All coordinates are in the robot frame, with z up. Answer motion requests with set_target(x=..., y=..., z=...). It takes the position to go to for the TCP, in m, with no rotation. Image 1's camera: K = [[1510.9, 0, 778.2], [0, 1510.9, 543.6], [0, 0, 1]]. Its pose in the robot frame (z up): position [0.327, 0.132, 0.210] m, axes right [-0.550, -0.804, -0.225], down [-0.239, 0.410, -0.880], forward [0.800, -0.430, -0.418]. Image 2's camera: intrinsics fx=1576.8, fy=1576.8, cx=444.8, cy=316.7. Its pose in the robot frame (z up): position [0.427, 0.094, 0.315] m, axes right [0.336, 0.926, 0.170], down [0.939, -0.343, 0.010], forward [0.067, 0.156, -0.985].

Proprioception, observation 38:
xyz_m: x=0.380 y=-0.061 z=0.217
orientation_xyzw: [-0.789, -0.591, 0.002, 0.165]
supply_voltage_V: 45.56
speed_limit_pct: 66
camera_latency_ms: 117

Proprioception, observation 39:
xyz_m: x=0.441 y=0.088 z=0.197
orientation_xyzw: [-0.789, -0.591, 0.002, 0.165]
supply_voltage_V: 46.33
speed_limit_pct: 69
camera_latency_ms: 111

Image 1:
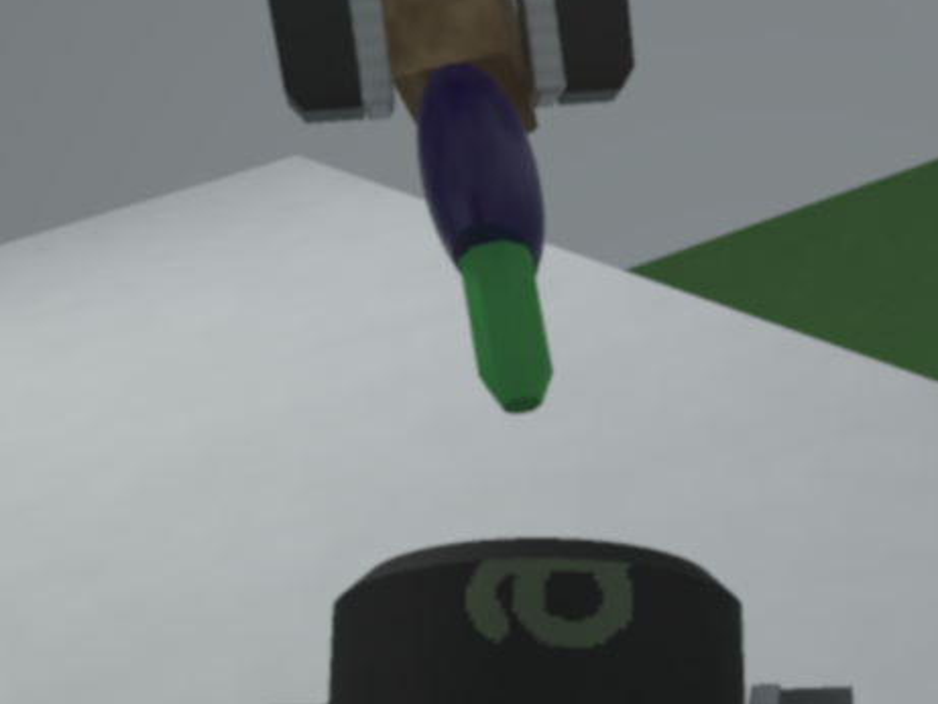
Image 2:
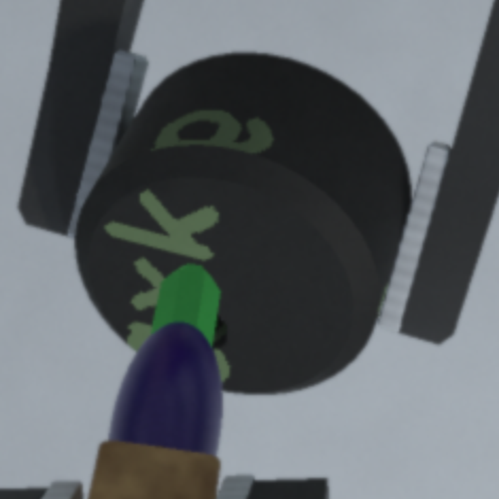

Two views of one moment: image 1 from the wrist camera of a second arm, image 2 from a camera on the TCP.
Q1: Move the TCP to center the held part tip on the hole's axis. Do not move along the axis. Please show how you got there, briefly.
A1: Now at x=0.441 y=0.088 z=0.197
Move by x=0.010 y=-0.006 z=-0.011
x: 0.441 + 0.010 = 0.451
y: 0.088 - 0.006 = 0.082
z: 0.197 - 0.011 = 0.186
=> set_target(x=0.451, y=0.082, z=0.186)

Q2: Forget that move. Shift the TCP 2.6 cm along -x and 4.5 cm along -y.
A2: set_target(x=0.415, y=0.043, z=0.197)

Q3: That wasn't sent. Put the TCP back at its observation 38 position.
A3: set_target(x=0.380, y=-0.061, z=0.217)

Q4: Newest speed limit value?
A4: 69%
